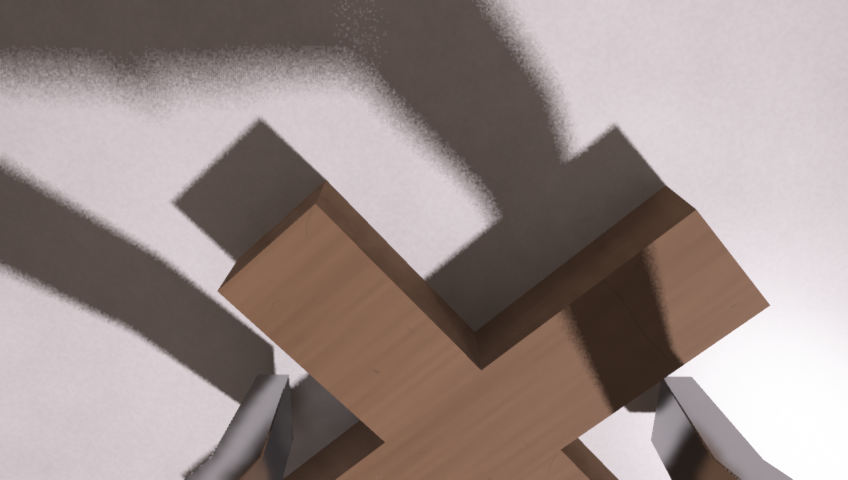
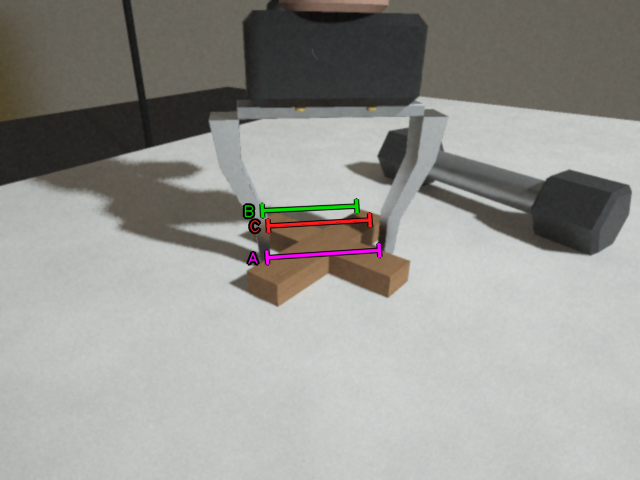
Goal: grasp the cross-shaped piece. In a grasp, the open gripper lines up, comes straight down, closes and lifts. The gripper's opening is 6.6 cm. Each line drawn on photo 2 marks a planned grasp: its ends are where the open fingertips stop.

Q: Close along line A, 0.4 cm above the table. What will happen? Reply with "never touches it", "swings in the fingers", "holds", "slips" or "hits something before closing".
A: holds

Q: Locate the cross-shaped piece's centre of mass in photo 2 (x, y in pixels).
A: [325, 250]
